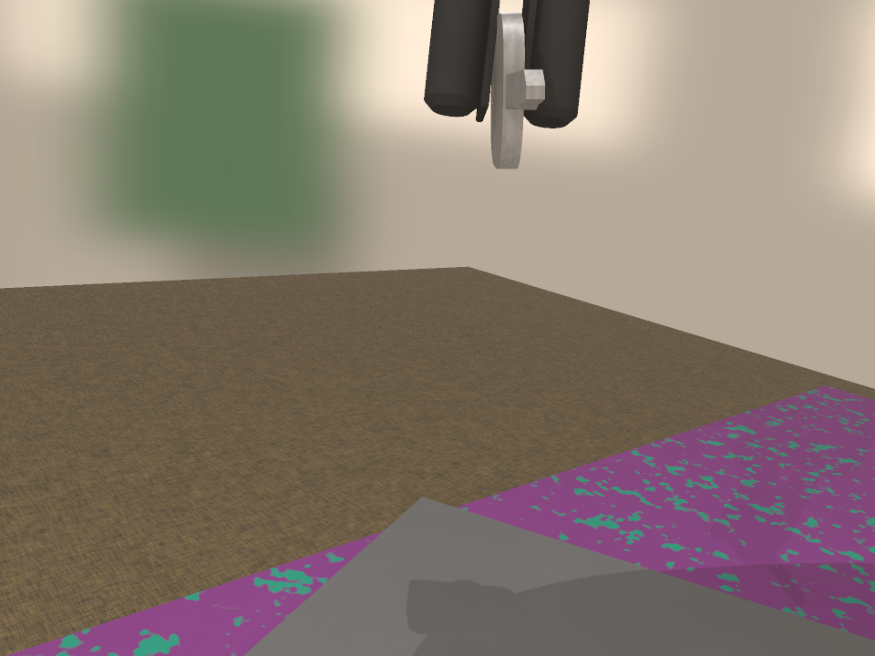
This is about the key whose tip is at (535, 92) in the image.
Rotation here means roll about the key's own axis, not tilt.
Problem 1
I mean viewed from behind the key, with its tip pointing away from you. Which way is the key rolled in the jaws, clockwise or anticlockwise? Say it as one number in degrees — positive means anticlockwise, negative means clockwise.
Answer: -7
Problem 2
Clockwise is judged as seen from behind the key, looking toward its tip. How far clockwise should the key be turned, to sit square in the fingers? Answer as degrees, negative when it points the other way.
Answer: -7
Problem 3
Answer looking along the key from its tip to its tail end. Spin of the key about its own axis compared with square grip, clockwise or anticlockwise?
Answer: Anticlockwise
